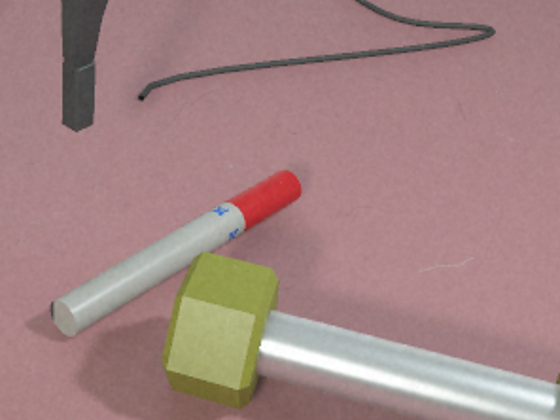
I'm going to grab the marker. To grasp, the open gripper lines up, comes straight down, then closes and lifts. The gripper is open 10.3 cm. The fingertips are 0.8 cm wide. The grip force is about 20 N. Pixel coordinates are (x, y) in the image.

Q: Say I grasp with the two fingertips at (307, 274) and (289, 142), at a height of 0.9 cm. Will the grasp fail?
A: Yes.
